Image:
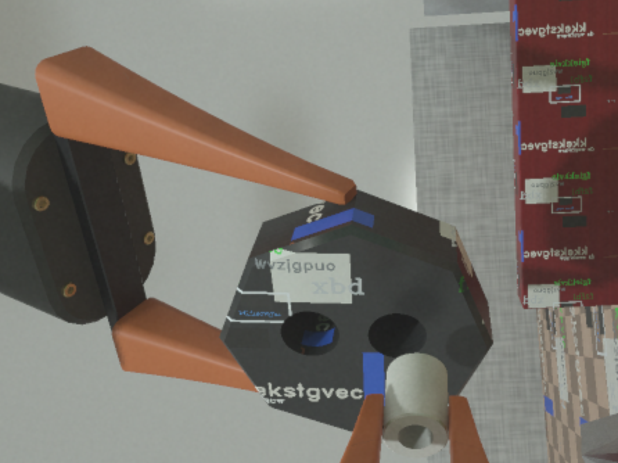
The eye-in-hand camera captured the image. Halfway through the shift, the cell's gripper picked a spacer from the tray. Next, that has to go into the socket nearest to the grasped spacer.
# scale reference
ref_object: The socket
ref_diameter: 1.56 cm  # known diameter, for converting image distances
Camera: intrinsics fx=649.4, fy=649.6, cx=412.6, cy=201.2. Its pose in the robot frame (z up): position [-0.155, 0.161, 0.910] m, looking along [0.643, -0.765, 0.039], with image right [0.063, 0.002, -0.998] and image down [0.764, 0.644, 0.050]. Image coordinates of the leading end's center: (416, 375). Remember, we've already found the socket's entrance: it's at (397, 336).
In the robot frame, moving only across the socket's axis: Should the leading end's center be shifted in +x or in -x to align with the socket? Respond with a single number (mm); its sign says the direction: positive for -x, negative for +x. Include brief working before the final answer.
Move right ≈ -5.4 mm, along [0.09, 0.03, -1.00]
Move away from the camera ≈ 0.0 mm, along [0.98, 0.16, 0.10]
x: -5.4 × 0.09 + 0.0 × 0.98 = -0.5 mm
=> 0.5
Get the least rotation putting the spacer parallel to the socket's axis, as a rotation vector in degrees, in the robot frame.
[0, 0, 1]
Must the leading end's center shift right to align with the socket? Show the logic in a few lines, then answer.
Leading end at (416, 375), socket at (397, 336)
Gap along the axis ≈ 13.7 mm
Pushed straight in, it lands at (417, 337)
Its miss has a component of 20.4 px right
Scale that way ≈ 3.77 px/mm
Offset = 20.4 / 3.77 = 5.4 mm
=> no
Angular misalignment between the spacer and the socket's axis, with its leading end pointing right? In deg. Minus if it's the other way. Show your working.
Leading end at (416, 375)
10 mm back along its center line: (416, 407)
If it were straight, that would be at (416, 407)
The difference has a component of 0.0 px left
At about 4.28 px/mm, that's 0.0 / 4.28 = 0.0 mm
Its back end leans asin(0.0 / 10) = 0° that way
=> 0
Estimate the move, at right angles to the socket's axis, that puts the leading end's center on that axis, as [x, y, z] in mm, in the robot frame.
[-0.6, -0.2, 5.4]
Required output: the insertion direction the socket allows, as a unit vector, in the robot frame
[0.17, -0.99, -0.01]
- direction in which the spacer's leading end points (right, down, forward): [0.02, -0.52, 0.86]
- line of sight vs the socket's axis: 42 degrees
